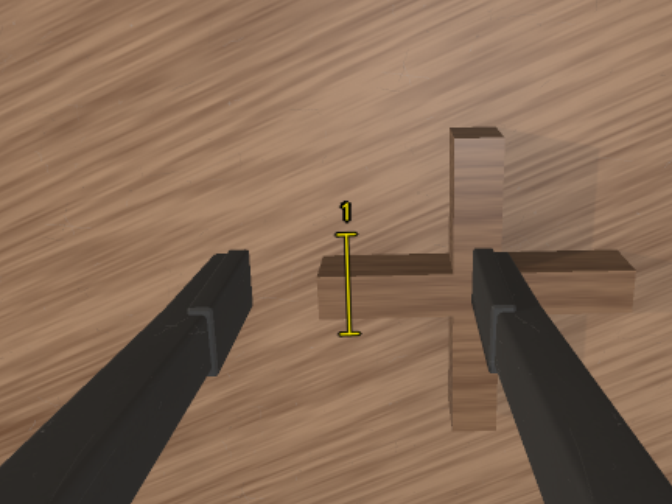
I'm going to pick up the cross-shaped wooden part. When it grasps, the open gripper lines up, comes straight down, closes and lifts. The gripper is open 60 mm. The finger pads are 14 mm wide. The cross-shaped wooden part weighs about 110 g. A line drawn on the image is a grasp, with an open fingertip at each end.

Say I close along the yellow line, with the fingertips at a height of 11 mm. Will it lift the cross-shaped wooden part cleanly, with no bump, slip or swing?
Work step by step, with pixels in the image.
Open fingertips: [346, 234] and [349, 333]
Way in: clear.
The fingers overlap it by 14 mm from their tips.
Width at the pads: 24 mm
Once gripped, the pads press on it head-on.
Weight: about 110 g
Center of mass: [473, 283], 69 mm horizontally from the middle of where it's gripped
The pads can hold that.
Answer: Yes
